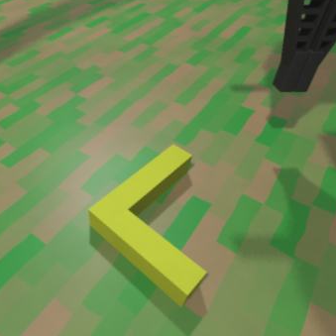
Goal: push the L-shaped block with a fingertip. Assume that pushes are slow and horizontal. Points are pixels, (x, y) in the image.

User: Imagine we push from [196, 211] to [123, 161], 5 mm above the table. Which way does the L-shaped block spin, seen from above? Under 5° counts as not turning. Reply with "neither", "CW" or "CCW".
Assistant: CCW
